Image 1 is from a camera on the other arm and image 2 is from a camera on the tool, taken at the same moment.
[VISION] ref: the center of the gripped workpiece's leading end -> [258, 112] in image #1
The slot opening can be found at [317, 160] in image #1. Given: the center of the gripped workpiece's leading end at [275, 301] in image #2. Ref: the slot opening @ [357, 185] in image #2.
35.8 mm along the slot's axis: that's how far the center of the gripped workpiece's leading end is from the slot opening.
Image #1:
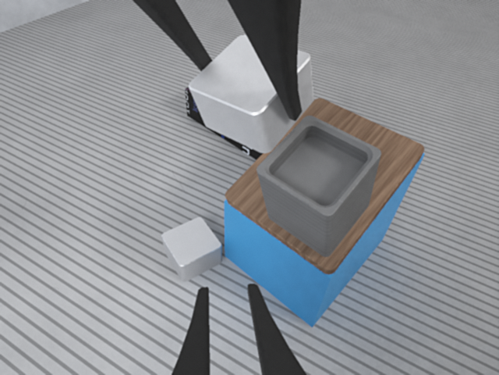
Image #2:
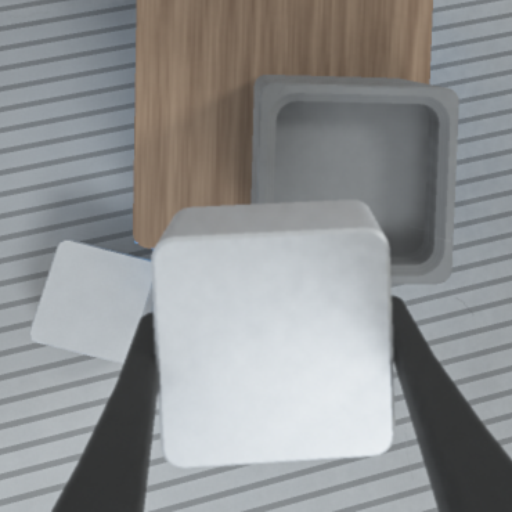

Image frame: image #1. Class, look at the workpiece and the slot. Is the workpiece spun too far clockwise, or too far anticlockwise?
anticlockwise
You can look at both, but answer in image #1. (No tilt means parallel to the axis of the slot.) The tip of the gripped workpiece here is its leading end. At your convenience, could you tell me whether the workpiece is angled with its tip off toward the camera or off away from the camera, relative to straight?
Toward
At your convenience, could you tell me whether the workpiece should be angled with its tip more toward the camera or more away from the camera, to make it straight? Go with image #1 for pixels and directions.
Away
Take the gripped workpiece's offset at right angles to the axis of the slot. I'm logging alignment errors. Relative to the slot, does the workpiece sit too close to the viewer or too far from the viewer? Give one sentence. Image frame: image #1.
It sits too far from the viewer.
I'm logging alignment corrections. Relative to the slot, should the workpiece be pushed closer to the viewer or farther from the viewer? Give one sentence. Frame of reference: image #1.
It should be pushed closer to the viewer.
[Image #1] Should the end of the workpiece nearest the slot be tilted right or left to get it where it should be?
left
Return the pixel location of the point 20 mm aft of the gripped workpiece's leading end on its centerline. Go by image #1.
[249, 74]
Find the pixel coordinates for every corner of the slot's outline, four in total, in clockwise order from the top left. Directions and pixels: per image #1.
[309, 120], [372, 152], [327, 207], [264, 168]
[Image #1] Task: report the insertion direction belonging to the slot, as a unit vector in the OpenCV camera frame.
[0.16, 0.52, 0.84]
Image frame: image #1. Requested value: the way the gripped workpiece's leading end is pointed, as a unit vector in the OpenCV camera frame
[0.20, 0.55, 0.81]
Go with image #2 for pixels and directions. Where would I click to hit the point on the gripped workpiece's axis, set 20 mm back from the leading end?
[275, 345]
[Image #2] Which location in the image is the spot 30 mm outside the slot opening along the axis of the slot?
[383, 215]
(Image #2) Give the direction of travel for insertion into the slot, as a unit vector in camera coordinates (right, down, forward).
[-0.11, -0.07, 0.99]
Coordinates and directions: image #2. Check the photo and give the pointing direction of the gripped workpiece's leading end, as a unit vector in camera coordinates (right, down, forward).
[-0.05, -0.07, 1.00]
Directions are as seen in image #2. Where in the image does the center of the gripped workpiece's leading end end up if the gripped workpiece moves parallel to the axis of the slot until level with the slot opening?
[267, 248]
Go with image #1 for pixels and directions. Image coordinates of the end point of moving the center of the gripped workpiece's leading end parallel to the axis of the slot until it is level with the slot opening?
[268, 161]
